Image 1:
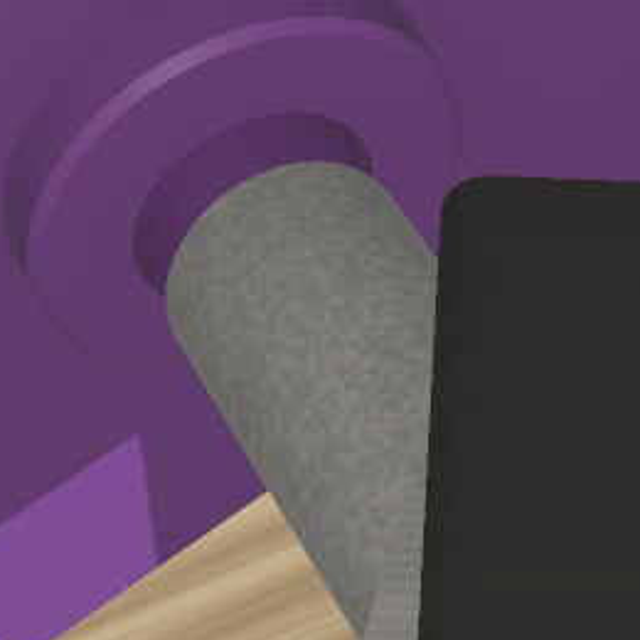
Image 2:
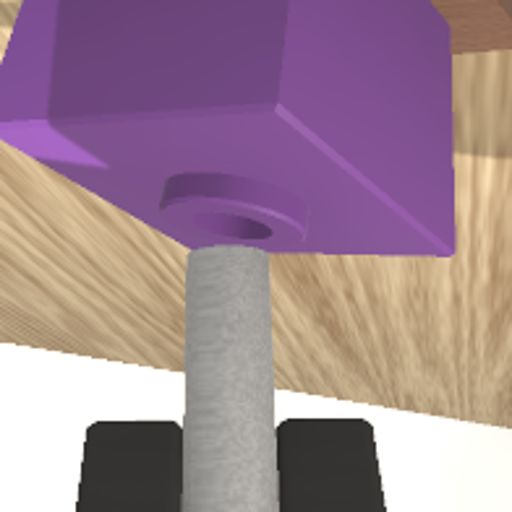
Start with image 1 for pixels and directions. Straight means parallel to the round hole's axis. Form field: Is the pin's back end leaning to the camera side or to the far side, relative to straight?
The back end leans 9° to the camera side.

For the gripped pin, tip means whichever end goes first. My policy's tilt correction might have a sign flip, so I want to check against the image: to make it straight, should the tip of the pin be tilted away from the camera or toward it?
The tip should be tilted toward the camera.
